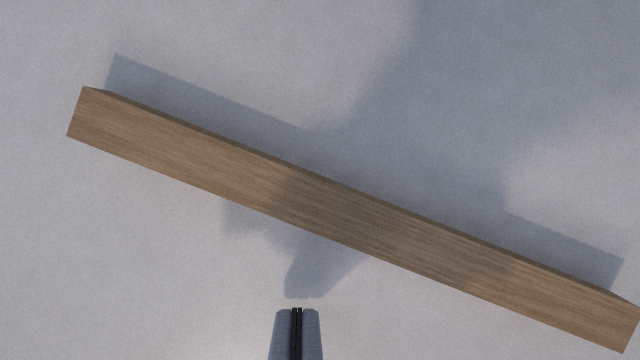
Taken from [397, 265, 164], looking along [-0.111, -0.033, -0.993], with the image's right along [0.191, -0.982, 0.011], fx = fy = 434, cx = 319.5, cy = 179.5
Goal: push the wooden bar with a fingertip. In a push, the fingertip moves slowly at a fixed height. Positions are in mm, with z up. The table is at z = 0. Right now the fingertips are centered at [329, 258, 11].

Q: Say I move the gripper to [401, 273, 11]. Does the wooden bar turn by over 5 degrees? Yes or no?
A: Yes

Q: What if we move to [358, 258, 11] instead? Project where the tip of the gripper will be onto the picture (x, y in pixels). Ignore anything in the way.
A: [312, 239]
